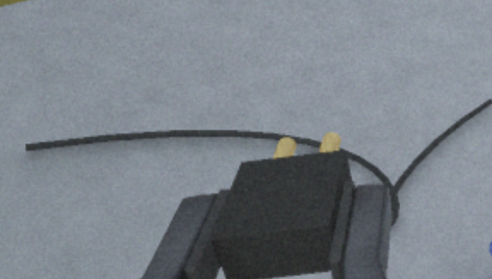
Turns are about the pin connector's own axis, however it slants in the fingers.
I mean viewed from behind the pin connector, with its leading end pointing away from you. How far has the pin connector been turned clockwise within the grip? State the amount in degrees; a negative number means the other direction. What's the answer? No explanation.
-4
